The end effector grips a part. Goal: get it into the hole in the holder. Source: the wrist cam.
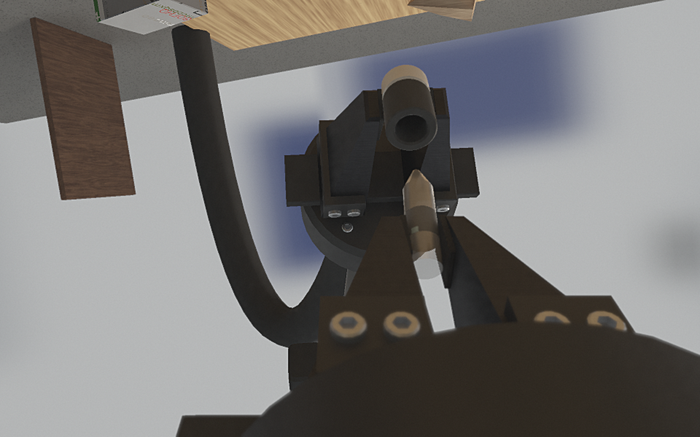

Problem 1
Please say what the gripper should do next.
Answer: Tilt the part's rear end 2° right and 3° to the near side, pivoting on its tip. Move the part 1 mm right and 4 mm to the near side. Then push it straight in.

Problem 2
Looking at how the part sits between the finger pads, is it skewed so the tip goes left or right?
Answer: right

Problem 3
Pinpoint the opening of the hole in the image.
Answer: (411, 130)

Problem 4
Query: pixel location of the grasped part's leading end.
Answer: (416, 172)

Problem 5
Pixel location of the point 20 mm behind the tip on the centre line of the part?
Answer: (421, 223)

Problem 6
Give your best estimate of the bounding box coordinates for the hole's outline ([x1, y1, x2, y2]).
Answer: [395, 116, 427, 143]

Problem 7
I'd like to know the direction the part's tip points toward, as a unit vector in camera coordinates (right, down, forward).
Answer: [0.02, -0.74, 0.67]

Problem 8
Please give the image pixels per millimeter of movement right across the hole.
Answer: 3.4

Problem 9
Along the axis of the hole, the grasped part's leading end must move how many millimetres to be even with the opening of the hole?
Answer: 15 mm

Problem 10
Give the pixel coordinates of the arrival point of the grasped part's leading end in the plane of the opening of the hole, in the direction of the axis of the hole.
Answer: (411, 141)

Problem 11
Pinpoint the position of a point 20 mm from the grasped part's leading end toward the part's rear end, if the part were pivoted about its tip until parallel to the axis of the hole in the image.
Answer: (423, 220)
